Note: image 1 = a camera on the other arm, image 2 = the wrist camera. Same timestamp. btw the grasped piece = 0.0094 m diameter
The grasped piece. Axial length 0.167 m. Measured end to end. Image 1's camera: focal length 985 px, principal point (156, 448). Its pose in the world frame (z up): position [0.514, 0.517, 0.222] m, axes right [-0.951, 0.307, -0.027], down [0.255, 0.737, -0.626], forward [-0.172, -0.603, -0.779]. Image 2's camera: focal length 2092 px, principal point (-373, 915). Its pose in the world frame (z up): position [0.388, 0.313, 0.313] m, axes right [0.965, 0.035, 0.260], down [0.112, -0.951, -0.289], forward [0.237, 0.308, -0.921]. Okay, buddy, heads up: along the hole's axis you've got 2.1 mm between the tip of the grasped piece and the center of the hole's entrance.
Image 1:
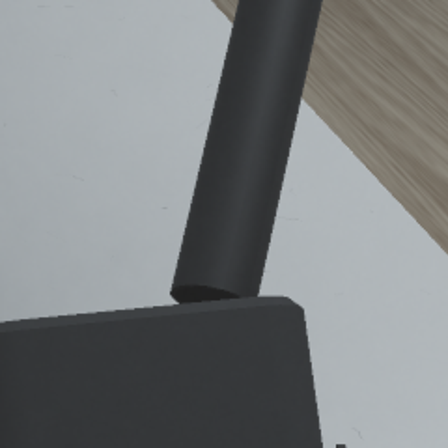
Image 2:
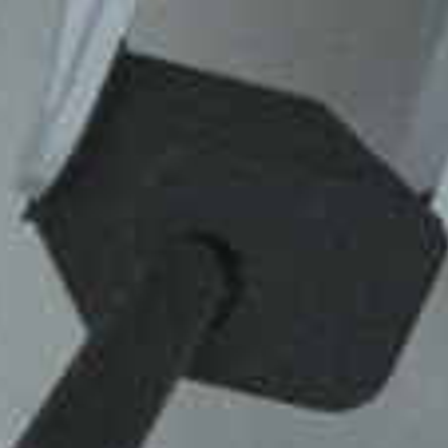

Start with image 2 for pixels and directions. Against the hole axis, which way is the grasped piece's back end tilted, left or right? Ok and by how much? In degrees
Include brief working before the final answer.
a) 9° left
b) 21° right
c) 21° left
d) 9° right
Tip at (178, 282)
30 mm back along its center line: (123, 375)
If it were straight, that would be at (246, 390)
The difference has a component of 120.0 px left
At about 10.98 px/mm, that's 120.0 / 10.98 = 10.9 mm
Its back end leans asin(10.9 / 30) = 21° that way, so its tip points right
=> c
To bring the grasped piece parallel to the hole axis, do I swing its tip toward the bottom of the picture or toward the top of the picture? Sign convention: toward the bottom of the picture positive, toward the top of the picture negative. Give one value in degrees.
-1
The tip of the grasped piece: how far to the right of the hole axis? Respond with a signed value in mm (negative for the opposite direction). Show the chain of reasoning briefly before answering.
Tip at (178, 282), hole at (191, 286)
Gap along the axis ≈ 2.1 mm
Pushed straight in, it lands at (174, 276)
Its miss has a component of 18.5 px left
Scale that way ≈ 9.67 px/mm
Offset = 18.5 / 9.67 = 1.9 mm
=> -1.9
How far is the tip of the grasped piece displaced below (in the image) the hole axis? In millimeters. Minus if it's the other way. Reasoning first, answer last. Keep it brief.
Tip at (178, 282), hole at (191, 286)
Gap along the axis ≈ 2.1 mm
Pushed straight in, it lands at (174, 276)
Its miss has a component of 10.8 px toward the top of the picture
Scale that way ≈ 9.69 px/mm
Offset = 10.8 / 9.69 = 1.1 mm
=> -1.1
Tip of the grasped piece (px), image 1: (212, 302)
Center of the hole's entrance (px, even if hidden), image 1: (194, 324)
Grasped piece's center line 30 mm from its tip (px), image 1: (268, 53)
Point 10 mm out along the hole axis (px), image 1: (182, 233)
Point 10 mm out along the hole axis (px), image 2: (212, 319)
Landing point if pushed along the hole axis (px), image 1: (215, 321)
